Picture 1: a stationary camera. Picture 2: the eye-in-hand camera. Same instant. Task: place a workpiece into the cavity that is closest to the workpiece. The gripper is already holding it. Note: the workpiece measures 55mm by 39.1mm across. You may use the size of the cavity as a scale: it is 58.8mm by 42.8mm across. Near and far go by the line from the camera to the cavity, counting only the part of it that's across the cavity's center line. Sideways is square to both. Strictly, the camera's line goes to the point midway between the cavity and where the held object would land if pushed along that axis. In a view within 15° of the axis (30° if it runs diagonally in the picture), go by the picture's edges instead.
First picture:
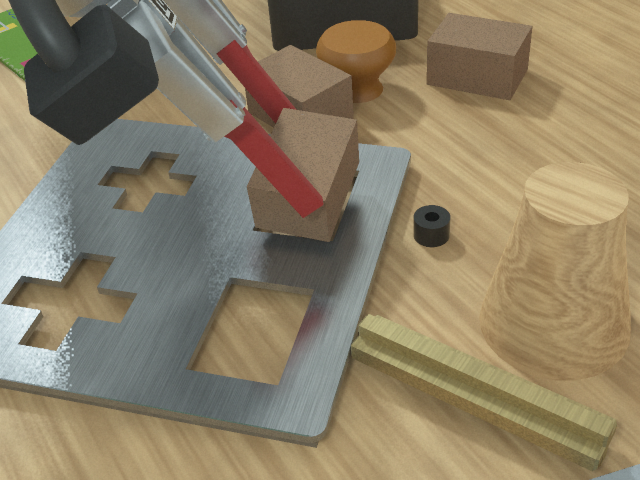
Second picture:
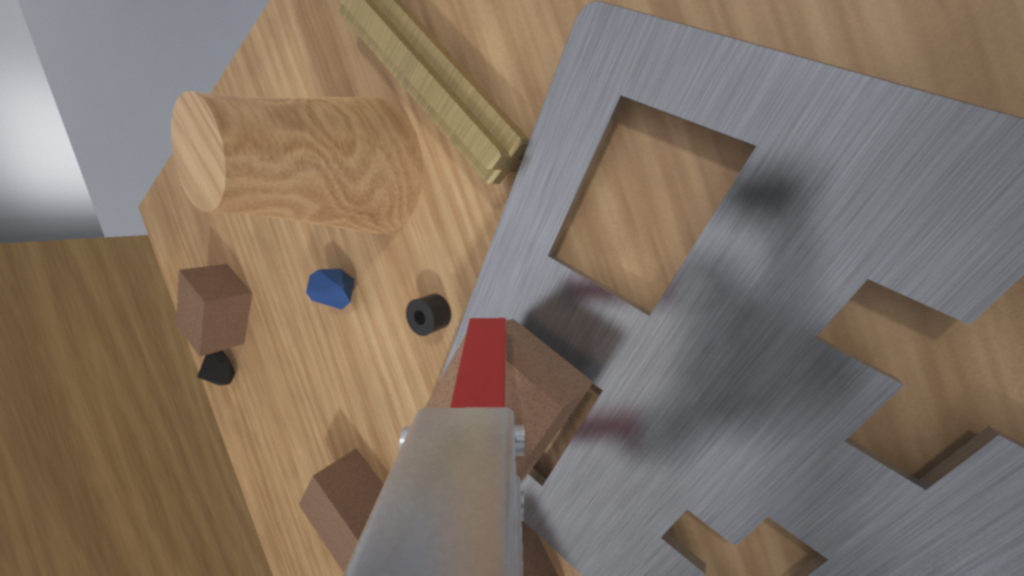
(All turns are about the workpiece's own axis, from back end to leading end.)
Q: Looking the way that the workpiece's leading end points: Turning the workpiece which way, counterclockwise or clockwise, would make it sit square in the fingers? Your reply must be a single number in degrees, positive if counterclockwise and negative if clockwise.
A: +23
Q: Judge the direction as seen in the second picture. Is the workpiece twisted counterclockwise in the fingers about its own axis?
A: no
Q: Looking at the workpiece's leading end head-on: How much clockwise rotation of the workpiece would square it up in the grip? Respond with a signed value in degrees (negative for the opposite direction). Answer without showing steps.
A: +23
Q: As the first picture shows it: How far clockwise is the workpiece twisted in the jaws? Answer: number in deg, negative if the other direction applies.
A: +23
